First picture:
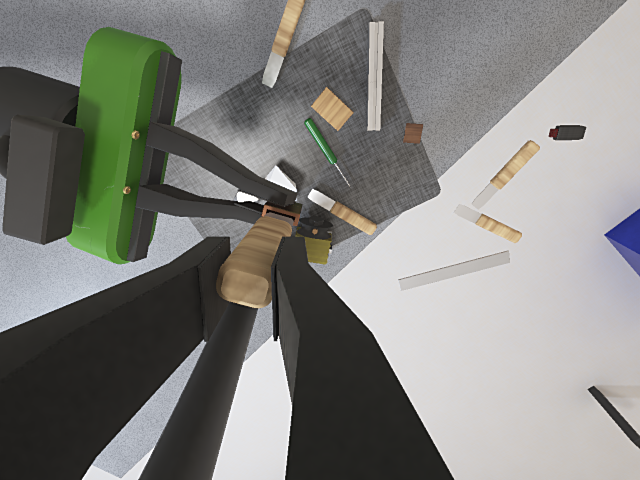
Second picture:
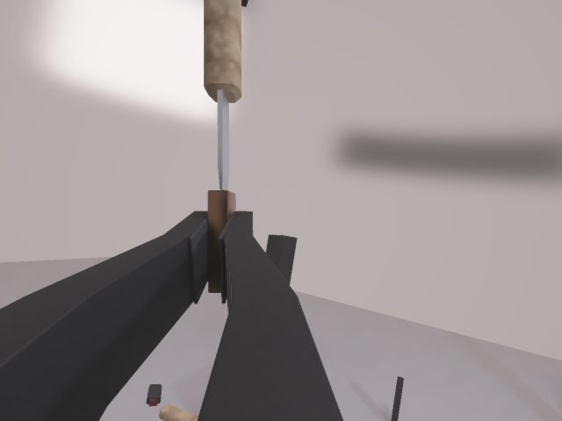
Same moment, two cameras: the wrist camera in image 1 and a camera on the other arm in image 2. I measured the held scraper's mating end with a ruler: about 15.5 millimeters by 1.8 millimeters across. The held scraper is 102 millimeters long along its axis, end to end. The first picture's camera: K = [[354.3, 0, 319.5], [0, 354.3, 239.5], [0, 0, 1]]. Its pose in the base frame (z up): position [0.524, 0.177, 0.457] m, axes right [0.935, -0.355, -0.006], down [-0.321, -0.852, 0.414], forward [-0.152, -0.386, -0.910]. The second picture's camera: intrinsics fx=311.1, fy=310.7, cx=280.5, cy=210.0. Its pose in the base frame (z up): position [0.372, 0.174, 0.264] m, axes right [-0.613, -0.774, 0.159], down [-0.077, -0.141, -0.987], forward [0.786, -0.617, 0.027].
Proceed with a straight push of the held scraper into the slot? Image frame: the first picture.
Yes. It's lined up and straight, so slide it straight in.
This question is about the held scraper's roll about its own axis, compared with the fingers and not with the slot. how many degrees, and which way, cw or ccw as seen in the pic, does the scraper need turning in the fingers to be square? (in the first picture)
16° ccw
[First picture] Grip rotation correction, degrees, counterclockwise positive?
+16°
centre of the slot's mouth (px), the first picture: [280, 215]
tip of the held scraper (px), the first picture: [280, 216]
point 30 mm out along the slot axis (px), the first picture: [274, 227]
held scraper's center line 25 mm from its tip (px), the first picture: [275, 226]
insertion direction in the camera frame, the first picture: [-0.01, -0.26, 0.97]
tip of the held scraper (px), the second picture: [223, 190]
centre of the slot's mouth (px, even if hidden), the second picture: [223, 191]
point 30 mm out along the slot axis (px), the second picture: [222, 111]
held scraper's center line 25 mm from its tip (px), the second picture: [223, 124]
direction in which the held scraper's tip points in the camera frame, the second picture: [0.00, 1.00, 0.01]
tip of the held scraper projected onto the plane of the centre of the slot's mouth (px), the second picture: [223, 191]
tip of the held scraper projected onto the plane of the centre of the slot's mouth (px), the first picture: [281, 216]
